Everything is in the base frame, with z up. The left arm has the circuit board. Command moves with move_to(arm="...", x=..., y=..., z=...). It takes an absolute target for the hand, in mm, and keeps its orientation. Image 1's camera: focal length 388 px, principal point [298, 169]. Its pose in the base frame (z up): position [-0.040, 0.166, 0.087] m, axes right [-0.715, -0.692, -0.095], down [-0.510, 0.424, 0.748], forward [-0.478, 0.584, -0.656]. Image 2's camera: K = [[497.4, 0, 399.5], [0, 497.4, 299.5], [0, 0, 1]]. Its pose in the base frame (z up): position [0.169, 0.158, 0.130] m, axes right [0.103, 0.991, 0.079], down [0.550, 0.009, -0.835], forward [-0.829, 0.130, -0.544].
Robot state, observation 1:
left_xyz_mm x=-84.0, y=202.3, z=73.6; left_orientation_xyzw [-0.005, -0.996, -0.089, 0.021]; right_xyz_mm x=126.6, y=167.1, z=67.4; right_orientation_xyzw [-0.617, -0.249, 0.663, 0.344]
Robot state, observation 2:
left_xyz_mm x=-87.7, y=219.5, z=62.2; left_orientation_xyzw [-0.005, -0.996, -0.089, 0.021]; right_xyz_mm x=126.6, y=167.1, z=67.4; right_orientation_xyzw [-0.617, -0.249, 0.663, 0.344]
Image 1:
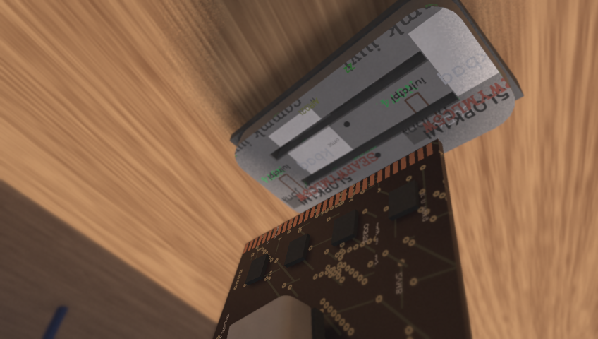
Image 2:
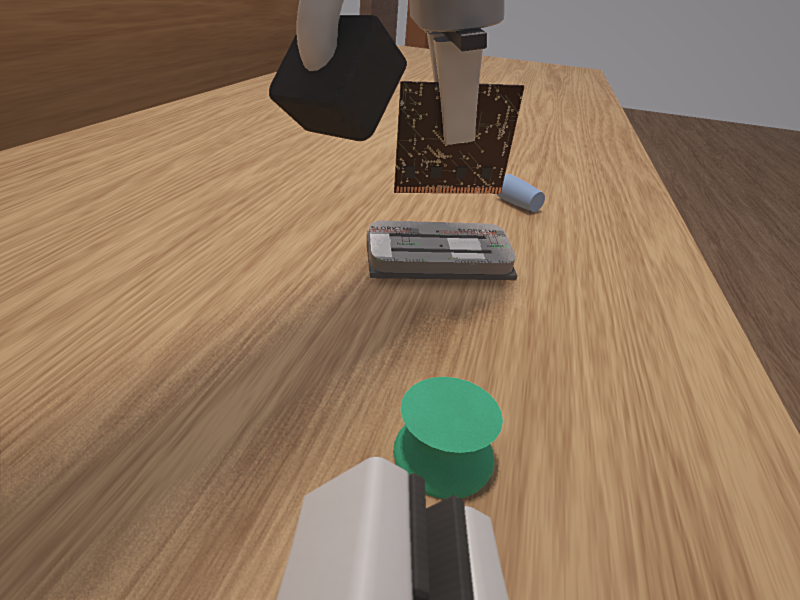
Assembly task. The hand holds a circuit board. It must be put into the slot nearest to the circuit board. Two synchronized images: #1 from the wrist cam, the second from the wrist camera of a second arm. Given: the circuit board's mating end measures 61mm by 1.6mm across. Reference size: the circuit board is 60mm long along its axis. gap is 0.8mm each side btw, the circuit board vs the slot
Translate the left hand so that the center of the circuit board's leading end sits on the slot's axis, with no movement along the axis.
move_to(arm="left", x=-87.9, y=222.3, z=62.2)

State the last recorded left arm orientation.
[-0.005, -0.996, -0.089, 0.021]
